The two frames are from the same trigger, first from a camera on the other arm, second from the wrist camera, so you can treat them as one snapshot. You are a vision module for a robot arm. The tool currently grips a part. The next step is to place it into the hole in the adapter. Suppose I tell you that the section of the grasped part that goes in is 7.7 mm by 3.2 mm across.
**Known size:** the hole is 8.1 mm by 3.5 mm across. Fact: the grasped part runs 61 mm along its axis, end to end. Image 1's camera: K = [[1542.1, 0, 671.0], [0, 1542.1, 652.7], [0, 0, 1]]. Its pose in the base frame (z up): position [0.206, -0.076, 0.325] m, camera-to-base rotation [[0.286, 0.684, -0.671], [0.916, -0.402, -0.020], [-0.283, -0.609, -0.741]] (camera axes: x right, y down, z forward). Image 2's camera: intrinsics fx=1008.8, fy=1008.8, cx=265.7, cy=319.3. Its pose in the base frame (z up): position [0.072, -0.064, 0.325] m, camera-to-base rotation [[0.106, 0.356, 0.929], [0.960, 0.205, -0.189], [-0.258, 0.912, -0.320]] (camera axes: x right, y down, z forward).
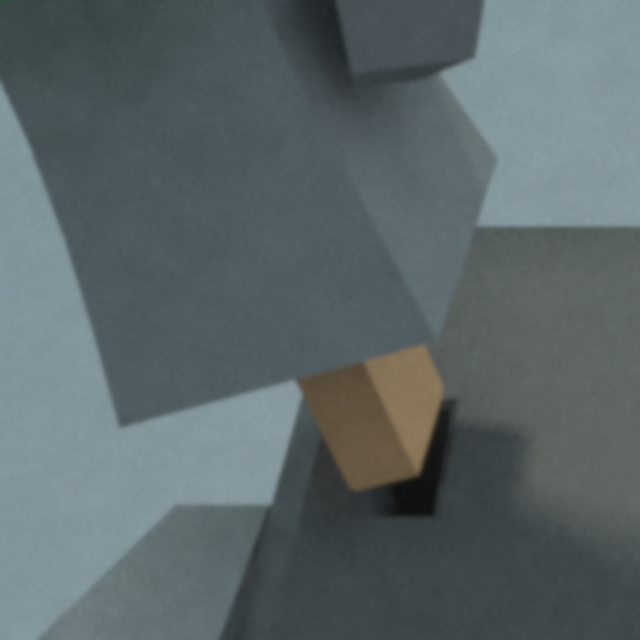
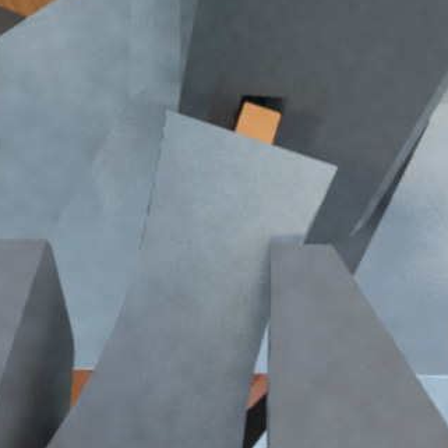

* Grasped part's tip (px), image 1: [400, 440]
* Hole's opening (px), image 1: [404, 455]
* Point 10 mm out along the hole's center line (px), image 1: [375, 266]
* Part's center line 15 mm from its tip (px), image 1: [252, 130]
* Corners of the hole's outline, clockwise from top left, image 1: [378, 403], [451, 403], [433, 511], [354, 511]
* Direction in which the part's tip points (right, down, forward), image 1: [0.30, 0.75, 0.59]
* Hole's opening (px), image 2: [254, 124]
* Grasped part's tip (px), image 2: [254, 135]
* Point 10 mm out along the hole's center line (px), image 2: [258, 227]
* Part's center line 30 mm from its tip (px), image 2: [155, 441]
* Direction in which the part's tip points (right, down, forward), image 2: [0.23, -0.83, 0.51]
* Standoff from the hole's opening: 1.0 mm
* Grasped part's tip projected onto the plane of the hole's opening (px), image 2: [254, 125]
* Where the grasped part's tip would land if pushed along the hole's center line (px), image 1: [403, 457]

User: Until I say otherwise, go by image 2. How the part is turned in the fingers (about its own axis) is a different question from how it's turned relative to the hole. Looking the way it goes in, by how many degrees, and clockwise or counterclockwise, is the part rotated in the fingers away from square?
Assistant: It's rotated 11.7° clockwise away from square.

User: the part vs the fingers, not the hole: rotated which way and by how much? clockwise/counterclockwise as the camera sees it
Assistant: clockwise, 11.7°

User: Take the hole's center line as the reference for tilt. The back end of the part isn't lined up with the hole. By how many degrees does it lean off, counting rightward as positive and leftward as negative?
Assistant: -15.4°

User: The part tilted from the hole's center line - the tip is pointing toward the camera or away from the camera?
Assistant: Away

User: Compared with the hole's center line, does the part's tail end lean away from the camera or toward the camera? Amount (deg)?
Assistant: Toward, 10.8°

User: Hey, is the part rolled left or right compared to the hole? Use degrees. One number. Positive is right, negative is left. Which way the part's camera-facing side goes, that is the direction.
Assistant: 1.0

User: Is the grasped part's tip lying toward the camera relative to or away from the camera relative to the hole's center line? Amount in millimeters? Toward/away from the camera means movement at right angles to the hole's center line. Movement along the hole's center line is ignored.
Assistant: Away, 0.2 mm

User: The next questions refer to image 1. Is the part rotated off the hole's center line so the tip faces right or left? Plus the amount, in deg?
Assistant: Right, 15.2°

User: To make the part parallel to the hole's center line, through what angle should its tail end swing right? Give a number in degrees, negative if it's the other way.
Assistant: 15.2
